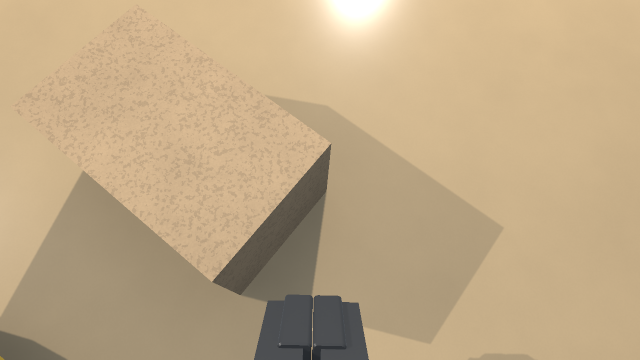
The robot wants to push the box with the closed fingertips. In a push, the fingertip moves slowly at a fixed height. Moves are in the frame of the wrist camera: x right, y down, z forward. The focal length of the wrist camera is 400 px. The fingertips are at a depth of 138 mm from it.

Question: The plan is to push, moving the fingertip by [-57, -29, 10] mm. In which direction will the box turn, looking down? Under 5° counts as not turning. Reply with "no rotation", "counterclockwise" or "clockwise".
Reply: clockwise

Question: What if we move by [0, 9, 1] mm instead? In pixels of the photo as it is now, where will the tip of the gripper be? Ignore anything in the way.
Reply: [312, 351]
